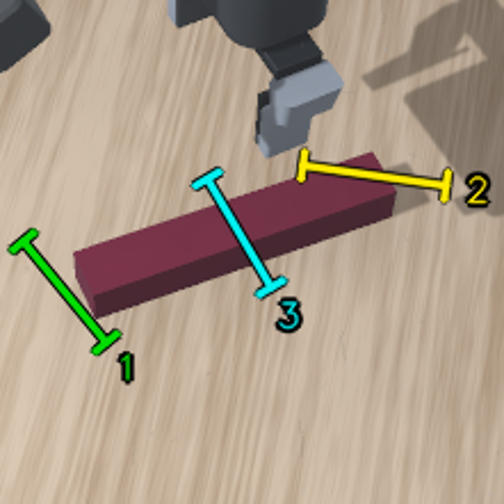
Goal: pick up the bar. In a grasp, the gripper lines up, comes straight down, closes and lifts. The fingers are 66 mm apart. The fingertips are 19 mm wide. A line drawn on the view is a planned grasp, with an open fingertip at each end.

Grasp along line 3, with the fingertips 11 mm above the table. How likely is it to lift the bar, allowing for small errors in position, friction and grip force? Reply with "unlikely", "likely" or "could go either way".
likely
